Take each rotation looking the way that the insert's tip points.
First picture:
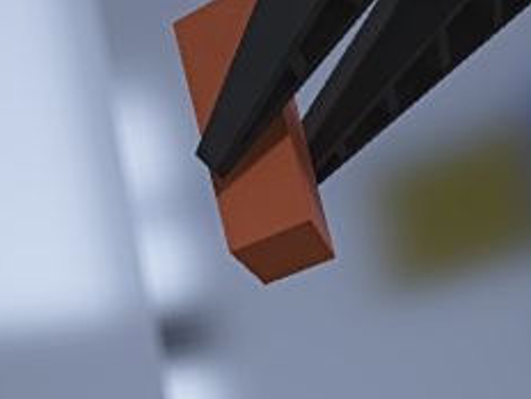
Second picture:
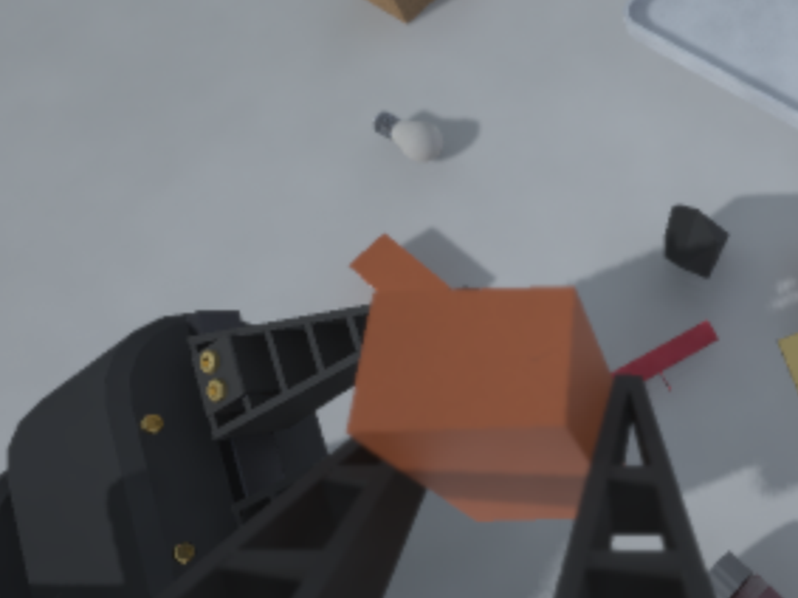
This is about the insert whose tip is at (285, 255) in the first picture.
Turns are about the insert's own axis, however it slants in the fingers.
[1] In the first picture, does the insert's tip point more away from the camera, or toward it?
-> toward
